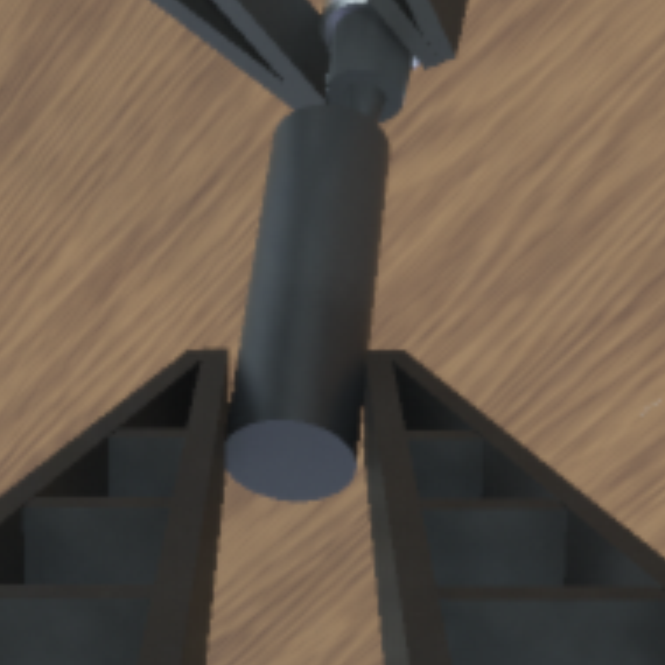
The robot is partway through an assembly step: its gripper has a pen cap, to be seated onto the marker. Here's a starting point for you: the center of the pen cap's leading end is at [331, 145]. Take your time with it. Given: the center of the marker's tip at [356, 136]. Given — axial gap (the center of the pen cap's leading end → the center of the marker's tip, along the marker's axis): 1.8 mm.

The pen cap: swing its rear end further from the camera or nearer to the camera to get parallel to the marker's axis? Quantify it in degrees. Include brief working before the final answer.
If it were straight, the pen cap would be seen about 49° from end-on
It's seen about 45° from end-on
Its rear end leans 49 - 45 = 4° nearer to the camera, so its leading end points further from the camera
So: Further, 4°
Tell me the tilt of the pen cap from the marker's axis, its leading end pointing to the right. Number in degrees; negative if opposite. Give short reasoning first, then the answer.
Leading end at [331, 145]
30 mm back along its center line: [300, 377]
If it were straight, that would be at [282, 389]
The difference has a component of 15.5 px to the right
At about 11.01 px/mm, that's 15.5 / 11.01 = 1.4 mm
Its rear end leans asin(1.4 / 30) = 3° that way, so its leading end points to the left
So: -3
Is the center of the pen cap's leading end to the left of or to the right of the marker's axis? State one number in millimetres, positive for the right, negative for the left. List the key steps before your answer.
Leading end at [331, 145], marker at [356, 136]
Gap along the axis ≈ 1.8 mm
Pushed straight on, it lands at [333, 132]
Its miss has a component of 23.4 px to the left
Scale that way ≈ 9.96 px/mm
Offset = 23.4 / 9.96 = 2.3 mm
So: -2.3
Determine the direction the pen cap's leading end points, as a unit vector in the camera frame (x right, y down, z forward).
[0.09, -0.76, 0.64]
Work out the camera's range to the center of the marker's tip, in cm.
20.5 cm
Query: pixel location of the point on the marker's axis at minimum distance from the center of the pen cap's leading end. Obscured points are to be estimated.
[354, 149]
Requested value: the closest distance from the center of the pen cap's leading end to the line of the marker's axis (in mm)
2.3 mm
